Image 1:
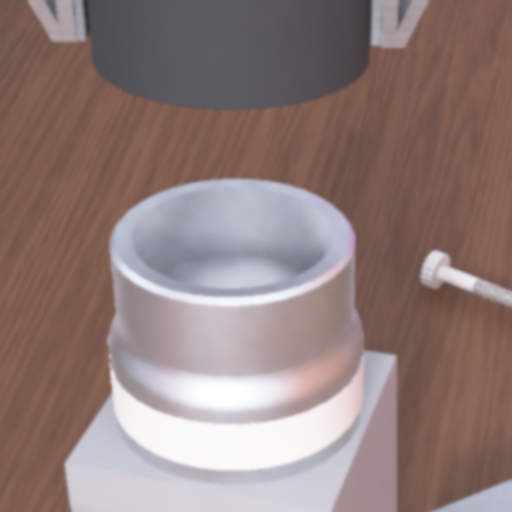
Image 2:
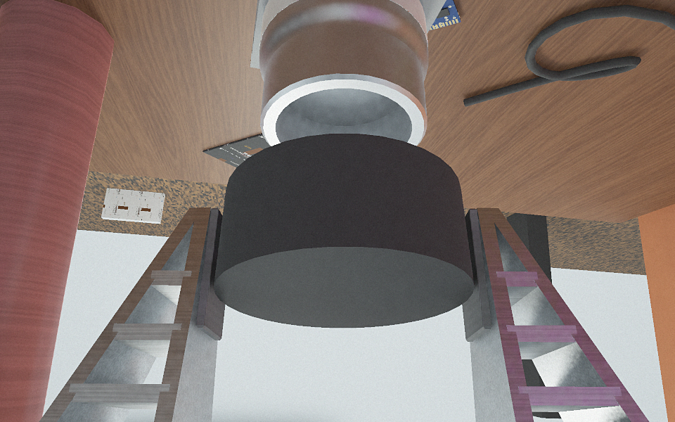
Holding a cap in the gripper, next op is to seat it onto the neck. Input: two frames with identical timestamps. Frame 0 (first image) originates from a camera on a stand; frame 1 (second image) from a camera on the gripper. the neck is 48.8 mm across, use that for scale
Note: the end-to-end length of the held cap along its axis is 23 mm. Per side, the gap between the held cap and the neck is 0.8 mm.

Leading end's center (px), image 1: (231, 55)
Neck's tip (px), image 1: (233, 234)
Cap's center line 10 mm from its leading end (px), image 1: (230, 5)
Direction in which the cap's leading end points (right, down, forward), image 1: [-0.04, 0.83, 0.56]
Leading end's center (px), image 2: (343, 202)
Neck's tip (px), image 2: (343, 132)
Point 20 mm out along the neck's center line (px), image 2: (343, 193)
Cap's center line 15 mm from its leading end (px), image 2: (343, 261)
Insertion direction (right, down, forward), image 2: [0.01, -0.91, 0.42]
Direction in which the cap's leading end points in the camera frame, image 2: [0.00, -0.89, 0.46]
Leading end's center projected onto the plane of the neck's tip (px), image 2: (343, 97)
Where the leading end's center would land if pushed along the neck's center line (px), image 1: (236, 195)

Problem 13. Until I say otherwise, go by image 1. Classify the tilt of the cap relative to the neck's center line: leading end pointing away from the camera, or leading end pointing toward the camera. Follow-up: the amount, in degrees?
2.5 deg toward

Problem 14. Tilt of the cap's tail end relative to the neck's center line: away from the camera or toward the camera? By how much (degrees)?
2.5 deg away

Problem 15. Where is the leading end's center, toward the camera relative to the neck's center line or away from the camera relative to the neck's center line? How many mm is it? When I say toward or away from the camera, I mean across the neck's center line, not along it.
16.4 mm away

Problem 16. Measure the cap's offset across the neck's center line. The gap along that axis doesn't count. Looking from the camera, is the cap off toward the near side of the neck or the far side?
Far side

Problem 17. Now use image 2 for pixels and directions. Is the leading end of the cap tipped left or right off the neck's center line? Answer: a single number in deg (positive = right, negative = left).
-0.4
